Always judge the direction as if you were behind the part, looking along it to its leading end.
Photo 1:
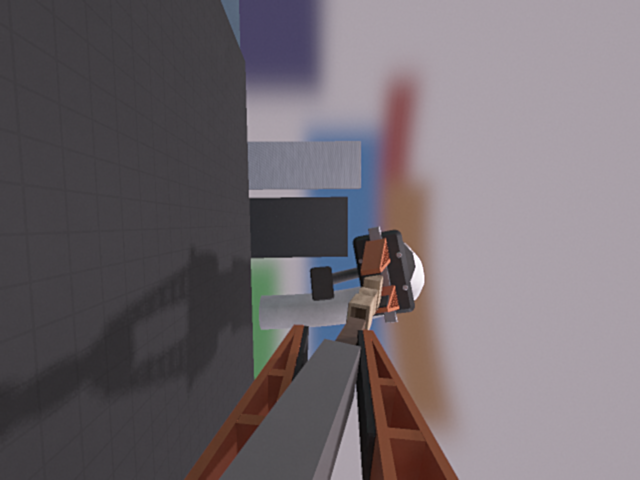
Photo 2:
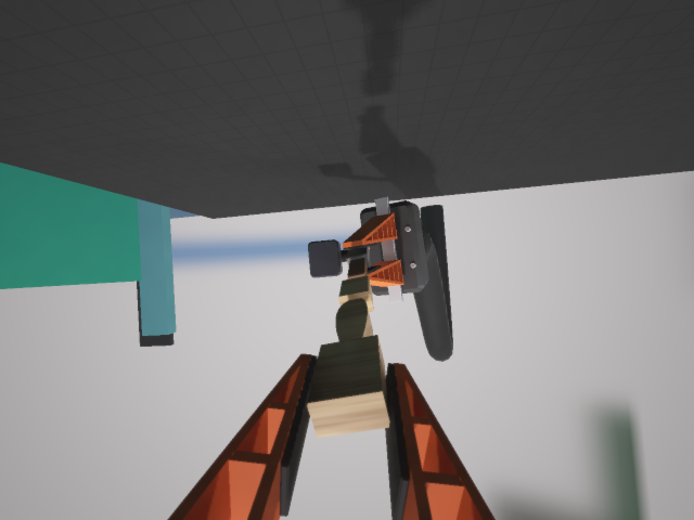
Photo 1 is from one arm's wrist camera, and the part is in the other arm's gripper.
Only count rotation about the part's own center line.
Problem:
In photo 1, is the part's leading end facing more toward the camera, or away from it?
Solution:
Toward
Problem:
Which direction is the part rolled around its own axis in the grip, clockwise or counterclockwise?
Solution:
Counterclockwise
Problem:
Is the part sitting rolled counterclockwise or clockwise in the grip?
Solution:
Counterclockwise
